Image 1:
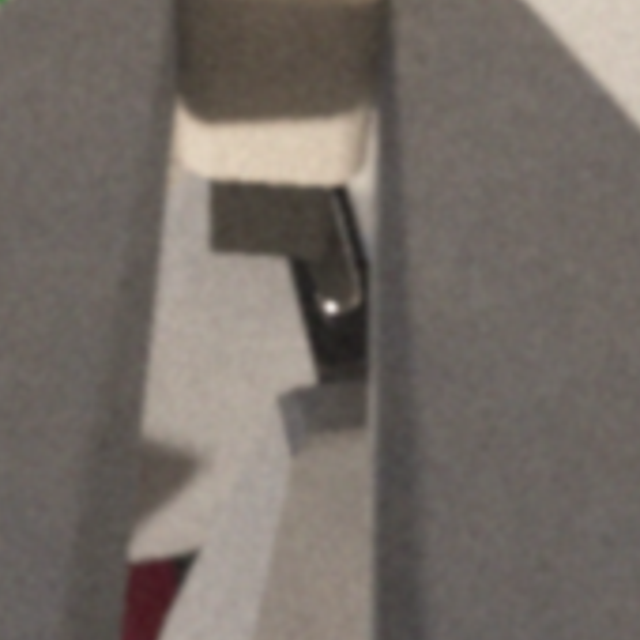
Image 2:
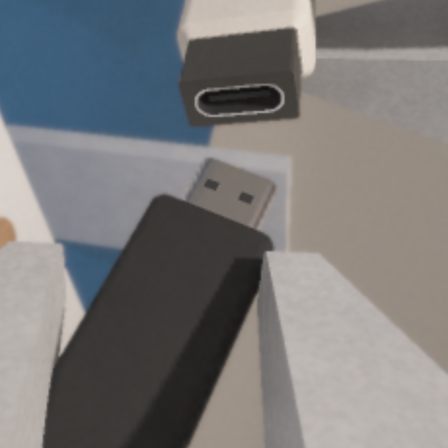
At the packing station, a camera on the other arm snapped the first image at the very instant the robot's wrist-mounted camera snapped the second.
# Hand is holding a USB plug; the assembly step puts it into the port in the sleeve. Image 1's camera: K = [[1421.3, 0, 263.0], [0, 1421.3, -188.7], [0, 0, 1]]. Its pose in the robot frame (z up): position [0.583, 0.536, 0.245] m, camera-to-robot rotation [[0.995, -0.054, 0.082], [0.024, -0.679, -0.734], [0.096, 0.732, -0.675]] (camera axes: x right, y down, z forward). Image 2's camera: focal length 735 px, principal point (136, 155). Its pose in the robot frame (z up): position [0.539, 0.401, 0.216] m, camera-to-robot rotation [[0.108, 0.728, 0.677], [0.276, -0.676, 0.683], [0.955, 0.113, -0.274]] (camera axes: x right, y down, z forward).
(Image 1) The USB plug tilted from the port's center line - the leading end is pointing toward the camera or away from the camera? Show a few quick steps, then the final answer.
Leading end at (326, 241)
30 mm back along its center line: (339, 334)
If it were straight, that would be at (302, 461)
The difference has a component of 119.8 px away from the camera
At about 12.59 px/mm, that's 119.8 / 12.59 = 9.5 mm
Its tail end leans asin(9.5 / 30) = 18° that way, so its leading end points toward the camera
Answer: toward
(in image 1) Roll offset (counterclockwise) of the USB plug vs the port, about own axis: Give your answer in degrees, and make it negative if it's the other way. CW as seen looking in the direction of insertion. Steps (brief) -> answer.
Across its leading end, its midline runs from (306, 247) to (346, 236)
Matched to the port, that would run from (306, 241) to (347, 242)
So it's rolled about 17° clockwise
Answer: -17
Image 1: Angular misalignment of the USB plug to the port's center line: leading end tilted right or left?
left
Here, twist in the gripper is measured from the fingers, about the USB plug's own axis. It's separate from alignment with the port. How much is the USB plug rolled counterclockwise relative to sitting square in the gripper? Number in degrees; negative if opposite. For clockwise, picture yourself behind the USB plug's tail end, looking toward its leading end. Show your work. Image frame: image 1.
Across its leading end, its midline runs from (306, 247) to (346, 236)
Square in the fingers, that would run from (307, 247) to (346, 236)
So it's rolled about 1° counterclockwise
Answer: 1
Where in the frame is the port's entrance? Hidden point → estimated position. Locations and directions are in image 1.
(272, 160)
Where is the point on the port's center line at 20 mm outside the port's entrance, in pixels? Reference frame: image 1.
(261, 336)
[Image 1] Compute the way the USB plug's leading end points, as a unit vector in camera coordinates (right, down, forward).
[-0.07, -0.50, -0.86]
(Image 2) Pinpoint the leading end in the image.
(240, 174)
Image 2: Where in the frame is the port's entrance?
(238, 100)
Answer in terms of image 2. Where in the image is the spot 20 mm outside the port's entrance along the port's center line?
(219, 240)
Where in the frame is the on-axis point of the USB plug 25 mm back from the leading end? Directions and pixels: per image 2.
(129, 389)
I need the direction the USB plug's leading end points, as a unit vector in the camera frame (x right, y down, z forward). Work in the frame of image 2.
[0.45, -0.72, 0.53]
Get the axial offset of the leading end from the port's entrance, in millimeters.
7.7 mm
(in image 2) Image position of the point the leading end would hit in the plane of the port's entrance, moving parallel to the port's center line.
(245, 125)
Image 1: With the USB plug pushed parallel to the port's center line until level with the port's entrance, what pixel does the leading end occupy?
(335, 167)
